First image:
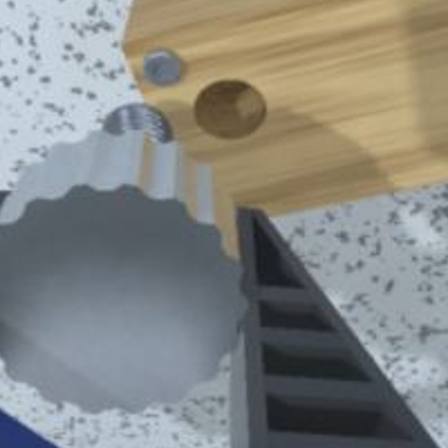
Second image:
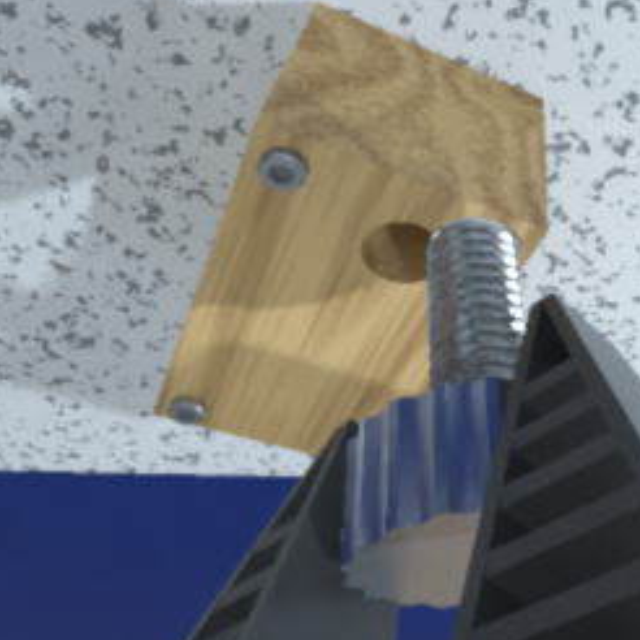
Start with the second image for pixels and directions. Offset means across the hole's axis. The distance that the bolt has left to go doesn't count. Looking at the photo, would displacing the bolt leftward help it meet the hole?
Yes
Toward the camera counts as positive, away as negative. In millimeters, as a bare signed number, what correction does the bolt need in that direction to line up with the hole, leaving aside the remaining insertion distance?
-12
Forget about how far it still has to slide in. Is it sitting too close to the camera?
Yes
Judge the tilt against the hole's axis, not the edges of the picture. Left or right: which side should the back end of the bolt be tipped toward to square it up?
Left
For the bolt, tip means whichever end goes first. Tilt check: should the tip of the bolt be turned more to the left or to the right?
right
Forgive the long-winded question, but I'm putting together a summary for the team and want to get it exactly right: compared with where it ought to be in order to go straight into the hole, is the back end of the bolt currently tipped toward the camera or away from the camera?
Away
